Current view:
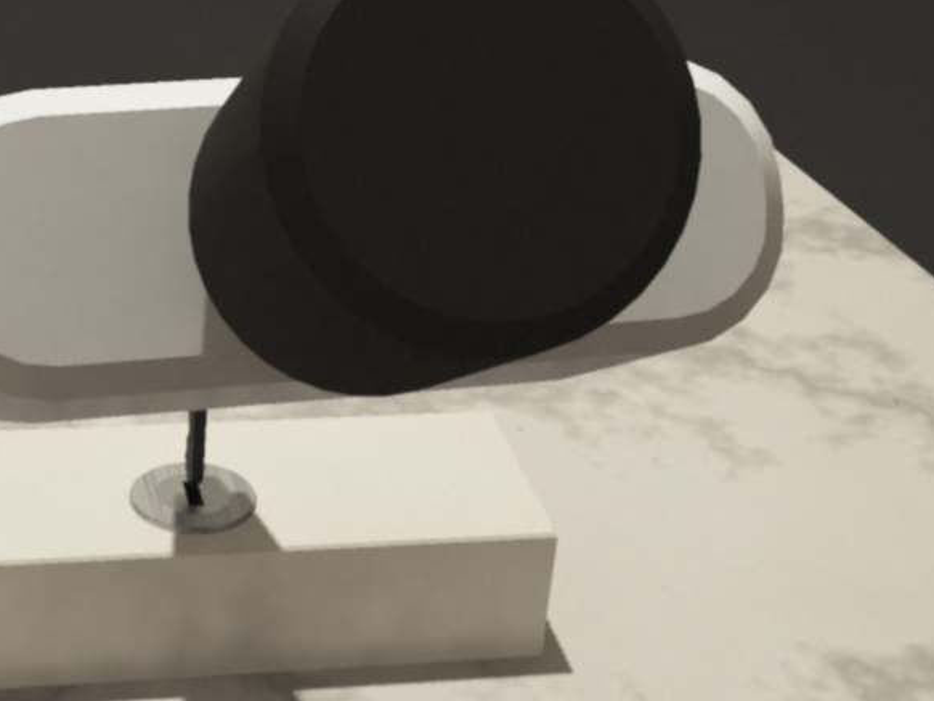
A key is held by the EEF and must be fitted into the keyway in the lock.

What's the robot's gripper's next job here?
It's lined up and straight, so slide it straight in.
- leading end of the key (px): x=193, y=480
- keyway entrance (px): x=193, y=493
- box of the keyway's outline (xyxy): [182, 481, 204, 506]
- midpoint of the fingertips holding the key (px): x=197, y=338
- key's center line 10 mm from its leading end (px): x=195, y=432
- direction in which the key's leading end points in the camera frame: [-0.07, 0.87, 0.49]
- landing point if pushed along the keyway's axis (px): x=192, y=493
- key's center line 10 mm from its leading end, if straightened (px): x=195, y=432
